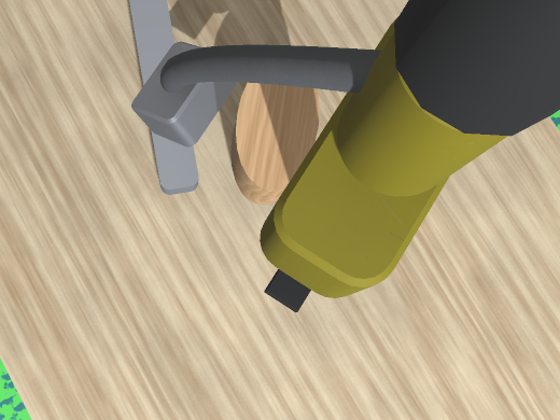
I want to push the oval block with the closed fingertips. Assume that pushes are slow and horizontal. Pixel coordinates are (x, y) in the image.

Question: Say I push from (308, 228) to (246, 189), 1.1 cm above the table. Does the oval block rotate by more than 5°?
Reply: Yes.
